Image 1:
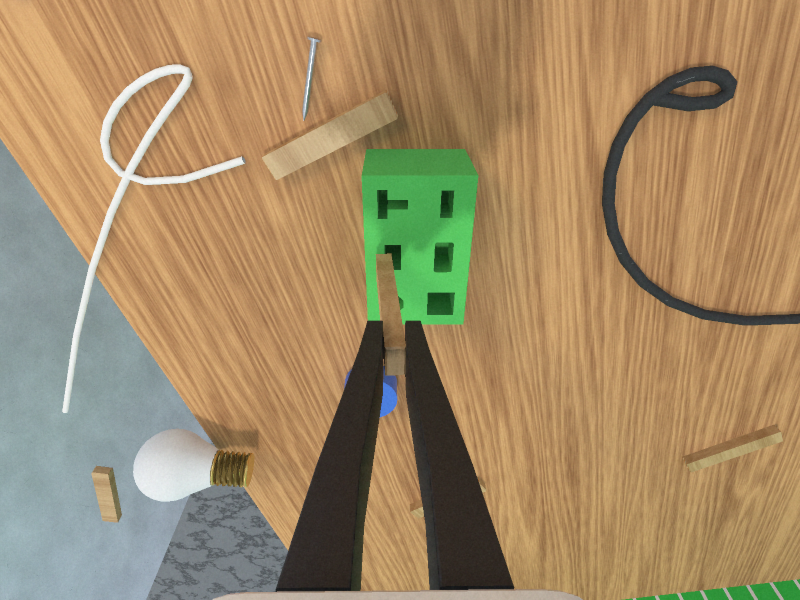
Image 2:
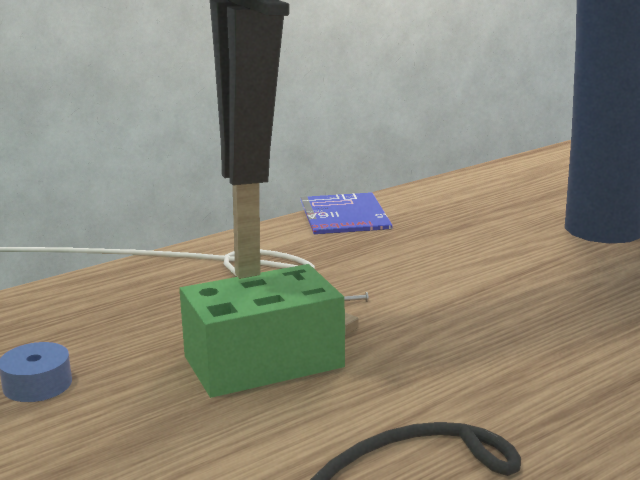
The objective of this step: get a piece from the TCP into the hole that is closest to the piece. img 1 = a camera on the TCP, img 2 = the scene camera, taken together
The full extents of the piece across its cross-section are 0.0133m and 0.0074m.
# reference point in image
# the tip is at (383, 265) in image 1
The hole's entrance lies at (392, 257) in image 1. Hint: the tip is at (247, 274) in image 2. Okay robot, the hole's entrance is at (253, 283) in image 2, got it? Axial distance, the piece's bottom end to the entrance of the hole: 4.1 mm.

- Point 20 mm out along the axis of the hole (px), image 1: (393, 278)
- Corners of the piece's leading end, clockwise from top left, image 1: (376, 254), (389, 254), (390, 275), (377, 276)
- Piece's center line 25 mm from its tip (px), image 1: (386, 292)
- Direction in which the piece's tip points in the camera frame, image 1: [-0.09, -0.55, 0.83]
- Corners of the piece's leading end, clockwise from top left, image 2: (236, 274), (255, 270), (259, 275), (239, 278)
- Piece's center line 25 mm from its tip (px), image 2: (246, 236)
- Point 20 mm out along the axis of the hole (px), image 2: (252, 251)
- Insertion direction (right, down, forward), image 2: [0.01, 0.93, 0.37]
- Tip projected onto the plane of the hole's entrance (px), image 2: (248, 281)
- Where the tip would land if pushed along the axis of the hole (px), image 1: (383, 261)
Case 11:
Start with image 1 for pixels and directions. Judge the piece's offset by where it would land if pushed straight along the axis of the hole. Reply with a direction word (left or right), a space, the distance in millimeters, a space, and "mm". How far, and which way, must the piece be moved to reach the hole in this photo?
right 4.5 mm
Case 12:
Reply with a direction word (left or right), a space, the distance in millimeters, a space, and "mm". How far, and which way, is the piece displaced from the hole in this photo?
left 4.5 mm
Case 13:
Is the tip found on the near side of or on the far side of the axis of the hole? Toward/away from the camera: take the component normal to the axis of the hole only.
Far side
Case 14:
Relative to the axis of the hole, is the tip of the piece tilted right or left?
Left
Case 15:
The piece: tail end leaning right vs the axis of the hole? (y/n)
Yes
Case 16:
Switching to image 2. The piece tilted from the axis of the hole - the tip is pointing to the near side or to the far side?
Far side
